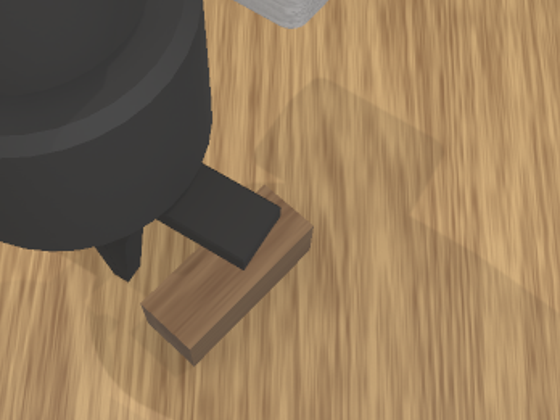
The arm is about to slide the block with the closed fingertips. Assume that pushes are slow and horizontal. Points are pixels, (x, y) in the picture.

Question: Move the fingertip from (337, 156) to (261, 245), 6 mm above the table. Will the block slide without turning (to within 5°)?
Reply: Yes
